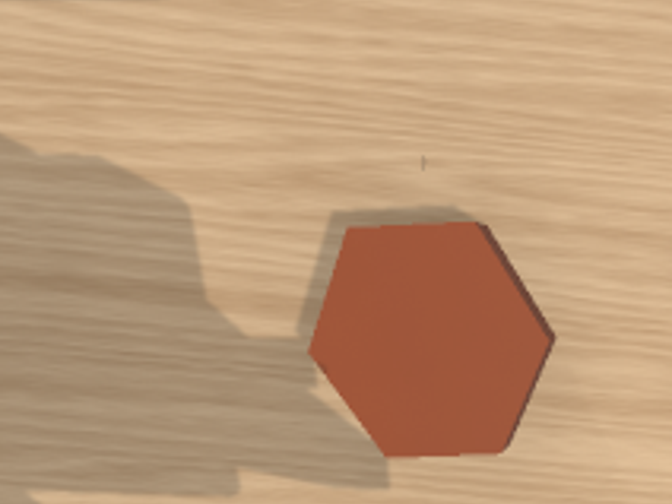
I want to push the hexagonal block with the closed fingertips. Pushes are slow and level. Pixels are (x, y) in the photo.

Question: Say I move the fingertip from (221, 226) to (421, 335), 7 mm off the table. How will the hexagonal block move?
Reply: It slides along with almost no turn.
